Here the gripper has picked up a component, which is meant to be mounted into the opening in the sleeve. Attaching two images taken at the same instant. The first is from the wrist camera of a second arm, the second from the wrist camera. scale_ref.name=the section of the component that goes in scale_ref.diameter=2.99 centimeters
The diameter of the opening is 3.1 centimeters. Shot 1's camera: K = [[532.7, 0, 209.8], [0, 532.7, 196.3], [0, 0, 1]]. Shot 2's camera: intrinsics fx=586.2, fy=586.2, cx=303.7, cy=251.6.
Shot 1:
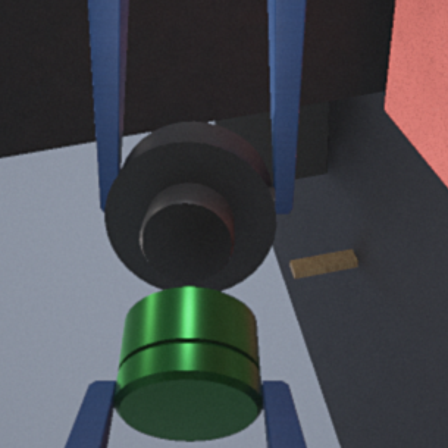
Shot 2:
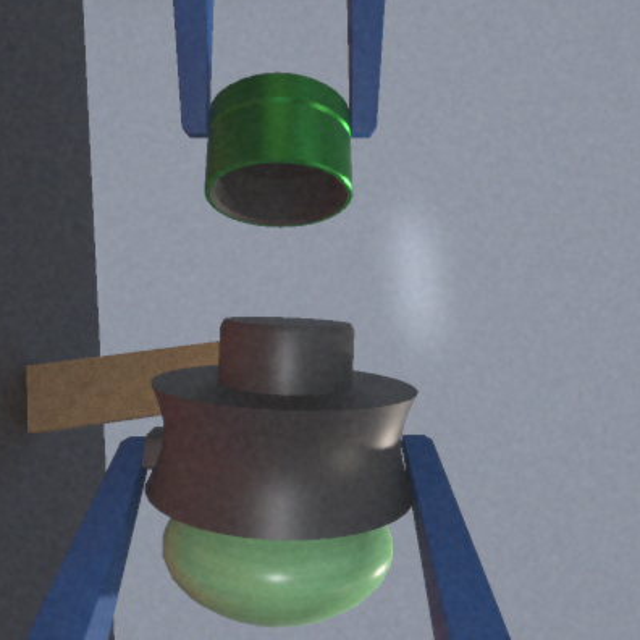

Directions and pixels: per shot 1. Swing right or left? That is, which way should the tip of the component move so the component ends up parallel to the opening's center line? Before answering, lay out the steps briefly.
Tip at (186, 243)
50 mm back along its center line: (197, 181)
If it were straight, that would be at (190, 145)
The difference has a component of 8.0 px right
At about 2.57 px/mm, that's 8.0 / 2.57 = 3.1 mm
Its back end leans asin(3.1 / 50) = 4° that way, so its tip points left
Answer: right
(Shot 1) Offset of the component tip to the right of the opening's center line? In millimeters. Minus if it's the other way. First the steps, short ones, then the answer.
Tip at (186, 243), opening at (191, 326)
Gap along the axis ≈ 30.4 mm
Pushed straight in, it lands at (182, 327)
Its miss has a component of 8.2 px left
Scale that way ≈ 3.7 px/mm
Offset = 8.2 / 3.7 = 2.2 mm
Answer: -2.2
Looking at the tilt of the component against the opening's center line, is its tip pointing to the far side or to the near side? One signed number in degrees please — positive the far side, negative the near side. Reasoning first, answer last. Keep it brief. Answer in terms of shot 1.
Tip at (186, 243)
50 mm back along its center line: (197, 181)
If it were straight, that would be at (190, 145)
The difference has a component of 31.4 px to the far side
At about 1.97 px/mm, that's 31.4 / 1.97 = 15.9 mm
Its back end leans asin(15.9 / 50) = 19° that way, so its tip points to the near side
Answer: -19
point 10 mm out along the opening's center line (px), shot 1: (192, 295)
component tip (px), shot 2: (288, 320)
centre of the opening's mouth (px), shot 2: (279, 197)
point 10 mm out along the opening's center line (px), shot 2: (278, 235)
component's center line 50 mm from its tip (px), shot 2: (277, 550)
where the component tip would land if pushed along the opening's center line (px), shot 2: (288, 199)
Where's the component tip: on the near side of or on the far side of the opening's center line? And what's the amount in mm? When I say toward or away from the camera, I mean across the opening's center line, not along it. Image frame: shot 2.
far side, 0.7 mm
